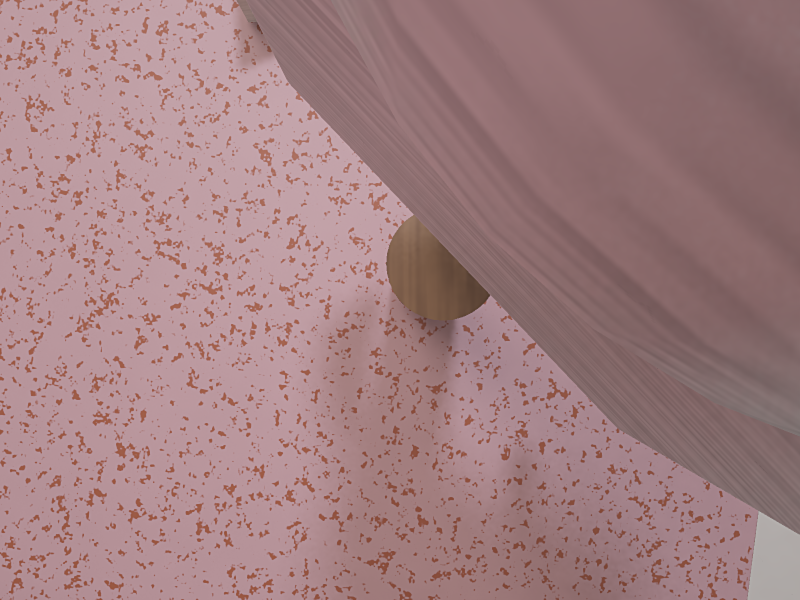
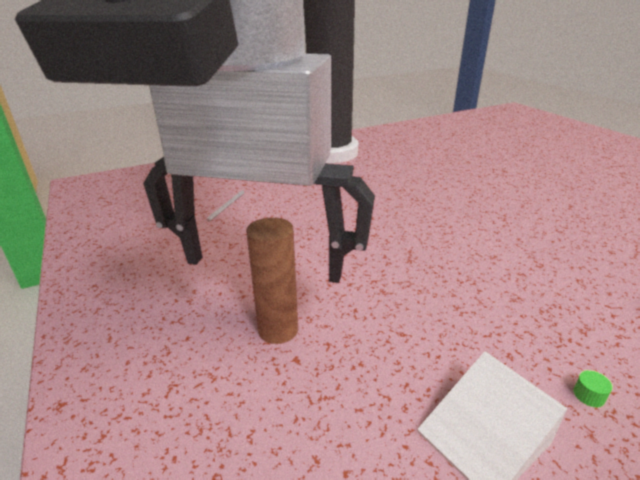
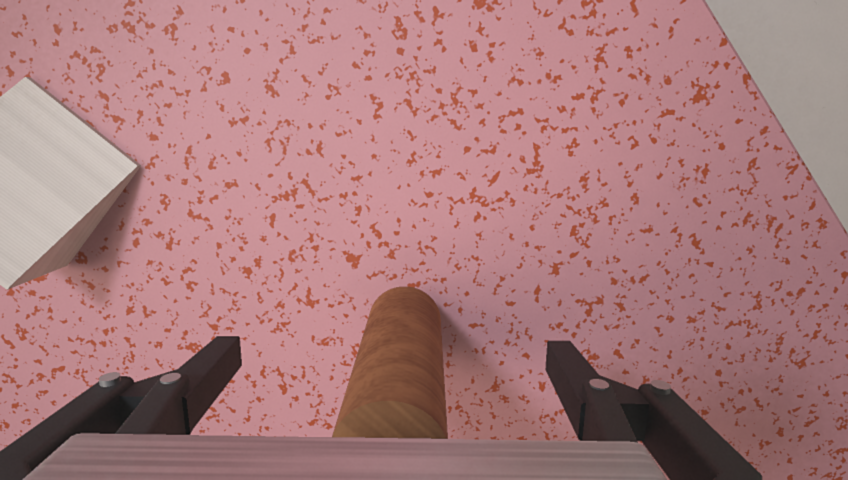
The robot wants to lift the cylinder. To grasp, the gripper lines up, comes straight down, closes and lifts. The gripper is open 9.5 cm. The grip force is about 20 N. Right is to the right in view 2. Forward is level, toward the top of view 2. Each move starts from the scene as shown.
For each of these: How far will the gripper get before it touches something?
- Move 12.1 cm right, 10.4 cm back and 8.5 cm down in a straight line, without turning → About 12.6 cm
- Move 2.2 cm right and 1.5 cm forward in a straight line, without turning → All the way
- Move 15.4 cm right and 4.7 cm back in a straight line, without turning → All the way
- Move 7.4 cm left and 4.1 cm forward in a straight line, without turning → About 3.4 cm
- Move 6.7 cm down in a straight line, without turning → About 5.2 cm
